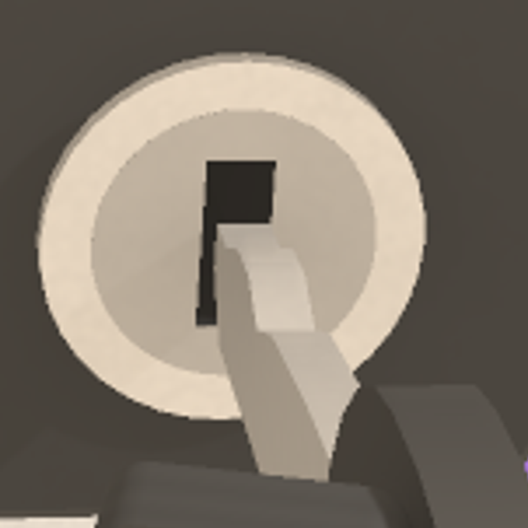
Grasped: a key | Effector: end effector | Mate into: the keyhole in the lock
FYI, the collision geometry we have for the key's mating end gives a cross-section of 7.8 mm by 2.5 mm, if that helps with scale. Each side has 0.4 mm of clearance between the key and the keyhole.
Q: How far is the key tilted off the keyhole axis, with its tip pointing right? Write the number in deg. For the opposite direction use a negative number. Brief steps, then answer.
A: Tip at (242, 245)
20 mm back along its center line: (313, 436)
If it were straight, that would be at (313, 436)
The difference has a component of 0.1 px left
At about 24.41 px/mm, that's 0.1 / 24.41 = 0.0 mm
Its rear end leans asin(0.0 / 20) = 0° that way
Answer: 0
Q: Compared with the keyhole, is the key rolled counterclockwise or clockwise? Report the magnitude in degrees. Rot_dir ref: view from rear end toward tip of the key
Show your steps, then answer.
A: Across its tip, its midline runs from (215, 245) to (268, 245)
Matched to the keyhole, that would run from (215, 245) to (268, 245)
So it's rolled about 0°
Answer: 0°
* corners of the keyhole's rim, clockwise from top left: (206, 160), (275, 161), (263, 325), (195, 326)
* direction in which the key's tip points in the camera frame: [-0.23, -0.32, 0.92]
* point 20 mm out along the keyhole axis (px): (305, 434)
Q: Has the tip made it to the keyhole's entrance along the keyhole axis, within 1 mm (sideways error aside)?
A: yes
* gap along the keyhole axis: 0.2 mm
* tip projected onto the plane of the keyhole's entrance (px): (241, 244)
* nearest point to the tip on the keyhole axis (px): (235, 245)
